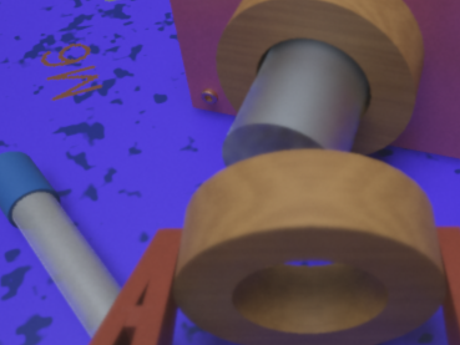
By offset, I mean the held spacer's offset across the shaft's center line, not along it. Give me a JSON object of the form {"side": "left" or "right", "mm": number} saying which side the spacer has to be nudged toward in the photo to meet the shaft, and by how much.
{"side": "left", "mm": 8.0}

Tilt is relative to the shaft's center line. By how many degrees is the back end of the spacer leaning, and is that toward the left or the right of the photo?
15°, toward the right.

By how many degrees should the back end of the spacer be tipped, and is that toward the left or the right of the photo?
15°, toward the left.
